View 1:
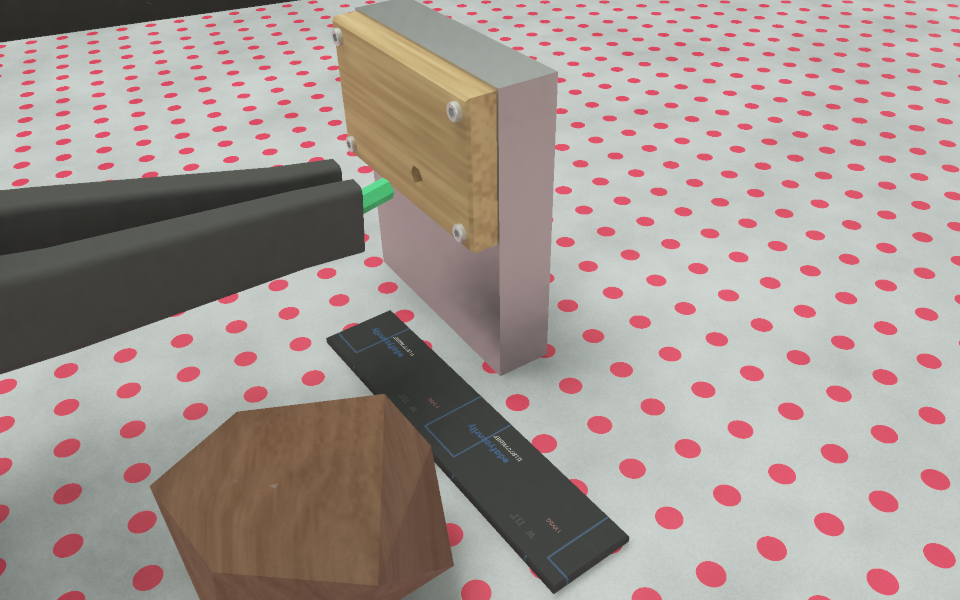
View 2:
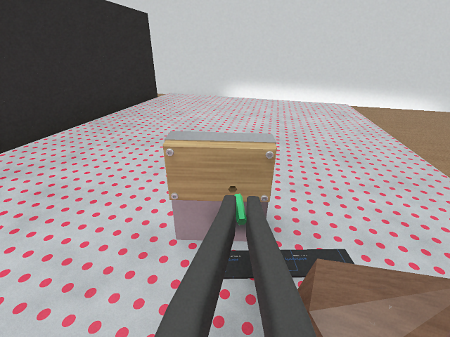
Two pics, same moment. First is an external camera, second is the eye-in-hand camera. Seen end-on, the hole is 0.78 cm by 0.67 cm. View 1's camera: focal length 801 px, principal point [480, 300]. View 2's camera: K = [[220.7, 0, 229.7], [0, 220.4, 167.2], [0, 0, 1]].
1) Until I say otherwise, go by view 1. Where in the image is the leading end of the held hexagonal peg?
[388, 187]

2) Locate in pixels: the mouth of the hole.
[416, 176]

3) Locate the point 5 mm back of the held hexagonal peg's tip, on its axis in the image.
[375, 194]

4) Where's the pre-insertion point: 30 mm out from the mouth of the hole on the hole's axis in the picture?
[334, 203]

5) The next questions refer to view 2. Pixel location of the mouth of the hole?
[232, 189]

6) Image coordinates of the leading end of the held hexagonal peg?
[237, 196]

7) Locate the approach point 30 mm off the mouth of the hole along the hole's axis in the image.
[232, 212]

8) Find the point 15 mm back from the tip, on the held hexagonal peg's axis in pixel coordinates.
[240, 210]

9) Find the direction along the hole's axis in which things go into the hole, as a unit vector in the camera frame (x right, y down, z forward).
[0.00, -0.46, 0.89]

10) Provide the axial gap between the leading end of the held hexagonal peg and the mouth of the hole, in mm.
13 mm

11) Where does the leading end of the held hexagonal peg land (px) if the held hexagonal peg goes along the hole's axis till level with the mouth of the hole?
[237, 187]

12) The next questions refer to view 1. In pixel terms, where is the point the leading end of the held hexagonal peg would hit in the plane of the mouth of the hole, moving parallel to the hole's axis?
[422, 176]

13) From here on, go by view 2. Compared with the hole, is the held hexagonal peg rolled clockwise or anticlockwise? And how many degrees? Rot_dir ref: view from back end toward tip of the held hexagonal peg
Anticlockwise, 2°

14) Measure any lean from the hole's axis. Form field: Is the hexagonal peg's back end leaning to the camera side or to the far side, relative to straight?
The back end leans 8° to the far side.

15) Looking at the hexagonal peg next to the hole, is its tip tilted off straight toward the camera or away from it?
Its tip is tilted off toward the camera.

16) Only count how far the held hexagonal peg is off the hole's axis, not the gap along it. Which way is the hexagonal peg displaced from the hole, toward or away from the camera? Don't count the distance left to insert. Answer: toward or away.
toward

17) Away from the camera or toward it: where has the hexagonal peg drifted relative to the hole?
Toward it

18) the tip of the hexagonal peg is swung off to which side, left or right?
left

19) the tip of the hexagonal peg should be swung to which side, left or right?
right

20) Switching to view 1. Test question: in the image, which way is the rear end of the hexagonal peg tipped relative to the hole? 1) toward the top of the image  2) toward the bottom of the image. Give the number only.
2
